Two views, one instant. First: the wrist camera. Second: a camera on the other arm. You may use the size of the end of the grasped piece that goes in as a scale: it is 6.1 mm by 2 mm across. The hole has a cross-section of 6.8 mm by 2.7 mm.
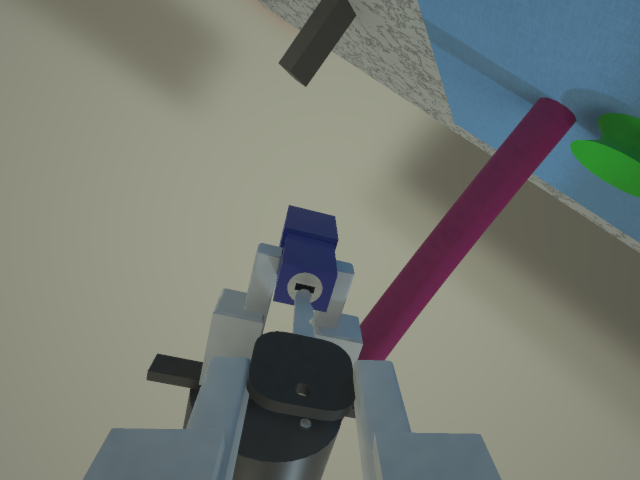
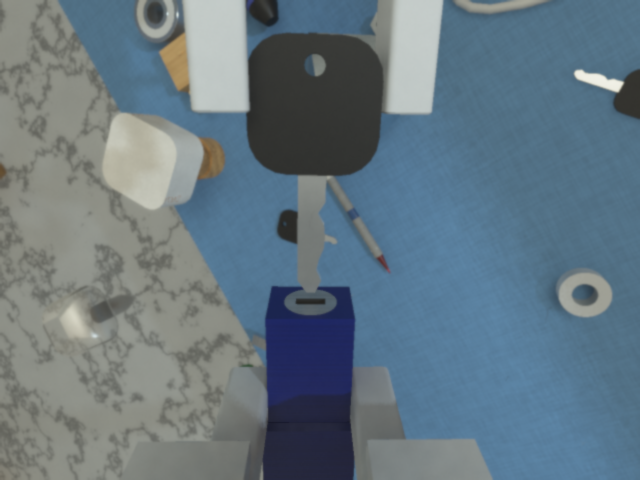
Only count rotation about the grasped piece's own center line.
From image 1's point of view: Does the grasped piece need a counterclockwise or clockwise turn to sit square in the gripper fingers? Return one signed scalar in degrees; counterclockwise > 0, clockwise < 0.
11.9

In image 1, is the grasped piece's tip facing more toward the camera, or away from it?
Away

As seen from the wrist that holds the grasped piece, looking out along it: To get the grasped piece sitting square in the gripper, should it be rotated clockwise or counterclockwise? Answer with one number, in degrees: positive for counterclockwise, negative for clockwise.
11.9

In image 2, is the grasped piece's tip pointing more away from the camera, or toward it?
Away

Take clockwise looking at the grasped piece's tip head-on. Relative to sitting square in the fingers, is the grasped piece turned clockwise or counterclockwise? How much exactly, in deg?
Counterclockwise, 11.9 degrees

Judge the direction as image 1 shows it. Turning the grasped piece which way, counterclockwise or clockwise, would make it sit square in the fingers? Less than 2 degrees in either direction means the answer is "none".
Counterclockwise
